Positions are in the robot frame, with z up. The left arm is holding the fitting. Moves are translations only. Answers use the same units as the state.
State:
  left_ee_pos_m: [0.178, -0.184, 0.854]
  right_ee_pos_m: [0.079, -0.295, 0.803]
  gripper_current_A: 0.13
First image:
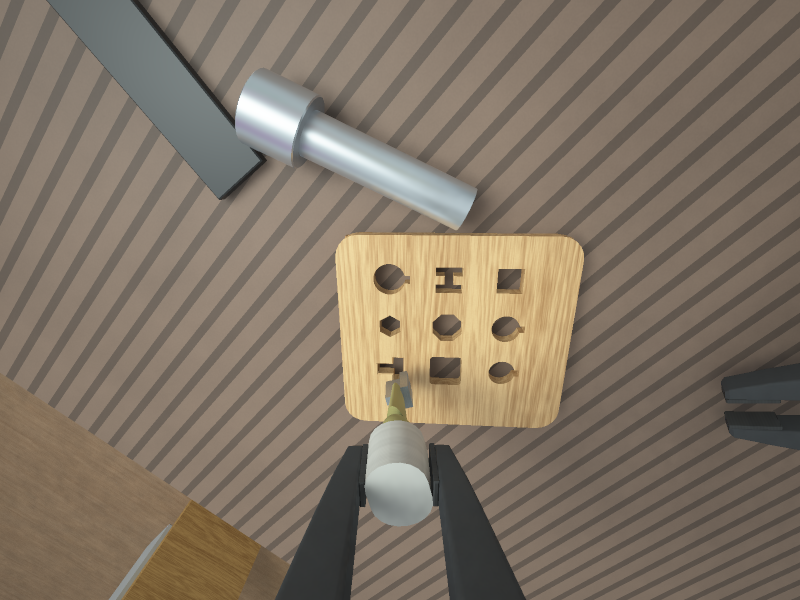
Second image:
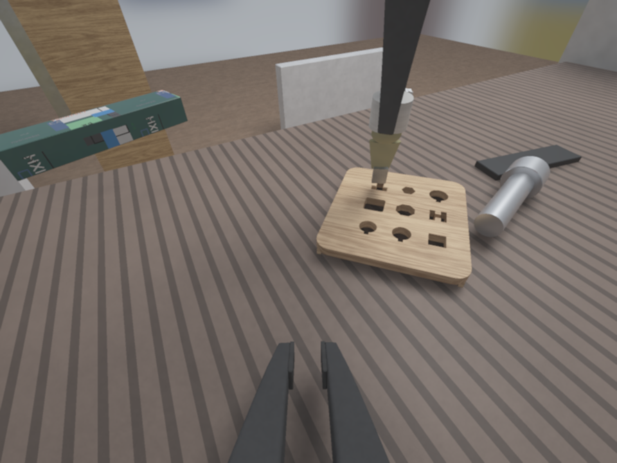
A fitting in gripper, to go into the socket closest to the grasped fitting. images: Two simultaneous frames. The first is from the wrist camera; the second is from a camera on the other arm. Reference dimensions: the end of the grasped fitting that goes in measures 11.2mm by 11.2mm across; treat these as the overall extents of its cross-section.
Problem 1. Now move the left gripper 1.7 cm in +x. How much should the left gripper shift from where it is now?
[0.017, 0.000, 0.000]
